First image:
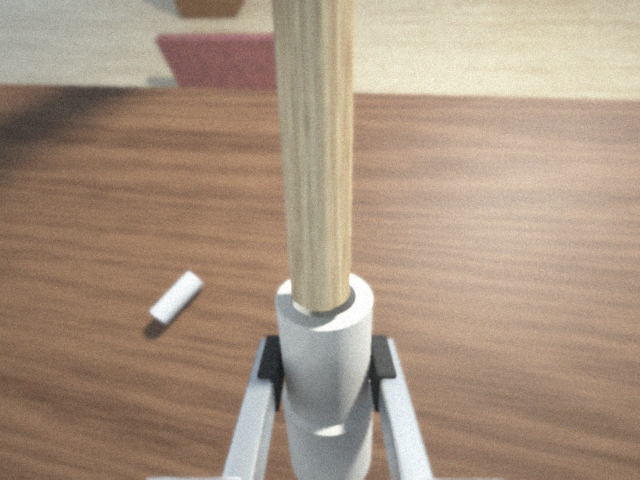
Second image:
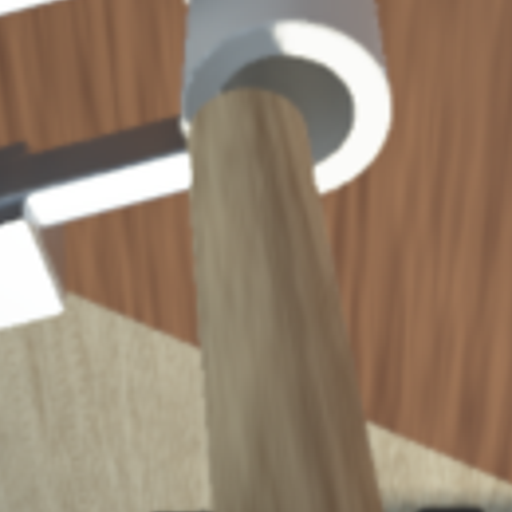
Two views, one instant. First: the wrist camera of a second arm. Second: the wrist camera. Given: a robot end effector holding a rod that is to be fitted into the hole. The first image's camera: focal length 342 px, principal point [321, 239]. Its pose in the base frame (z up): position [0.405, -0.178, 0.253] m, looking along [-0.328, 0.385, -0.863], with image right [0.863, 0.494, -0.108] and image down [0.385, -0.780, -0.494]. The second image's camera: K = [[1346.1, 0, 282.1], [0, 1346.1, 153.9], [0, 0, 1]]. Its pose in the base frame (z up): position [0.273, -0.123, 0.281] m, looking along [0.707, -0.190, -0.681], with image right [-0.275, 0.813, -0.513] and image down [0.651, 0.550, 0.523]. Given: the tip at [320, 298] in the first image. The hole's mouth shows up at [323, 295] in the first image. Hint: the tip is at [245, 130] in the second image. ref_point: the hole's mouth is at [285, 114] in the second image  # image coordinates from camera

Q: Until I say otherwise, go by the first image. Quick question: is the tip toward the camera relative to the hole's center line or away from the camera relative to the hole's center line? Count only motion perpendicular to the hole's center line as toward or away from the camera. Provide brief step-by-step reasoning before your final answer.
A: The first image: tip at [320, 298], hole at [323, 295]
The second image: tip at [245, 130], hole at [285, 114]
Let g be the gap along the axis, d the offset away from the first image's camera, and s the offset to the right in the first image
s ≈ -0.8 mm
In the first image it looks -0.8 mm out along the axis: 0.79 g + 0.61 d = -0.8
In the second image it looks -4.7 mm across the axis (right is positive): 0.98 d + 0.21 s = -4.7
Solving: g = 2.6 mm, d = -4.6 mm
So: Toward
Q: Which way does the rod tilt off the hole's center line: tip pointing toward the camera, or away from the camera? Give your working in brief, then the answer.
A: If it were straight, the rod would be seen about 52° from end-on
It's seen about 56° from end-on
Its rear end leans 56 - 52 = 4° away from the camera, so its tip points toward the camera
So: Toward
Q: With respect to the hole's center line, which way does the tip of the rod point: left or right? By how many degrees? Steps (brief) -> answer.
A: Tip at [320, 298]
50 mm back along its center line: [314, 66]
If it were straight, that would be at [308, 66]
The difference has a component of 5.9 px right
At about 5.68 px/mm, that's 5.9 / 5.68 = 1.0 mm
Its rear end leans asin(1.0 / 50) = 1° that way, so its tip points left
So: 1 deg left
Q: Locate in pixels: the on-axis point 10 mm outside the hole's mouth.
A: [322, 262]
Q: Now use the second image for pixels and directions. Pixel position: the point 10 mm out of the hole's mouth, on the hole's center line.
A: [287, 163]
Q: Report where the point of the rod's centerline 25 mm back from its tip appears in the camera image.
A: [264, 266]
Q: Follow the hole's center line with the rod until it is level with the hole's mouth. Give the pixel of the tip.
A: [245, 117]
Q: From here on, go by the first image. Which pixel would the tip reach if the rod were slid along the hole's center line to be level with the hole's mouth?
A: [320, 307]
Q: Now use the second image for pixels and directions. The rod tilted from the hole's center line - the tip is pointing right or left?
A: Left
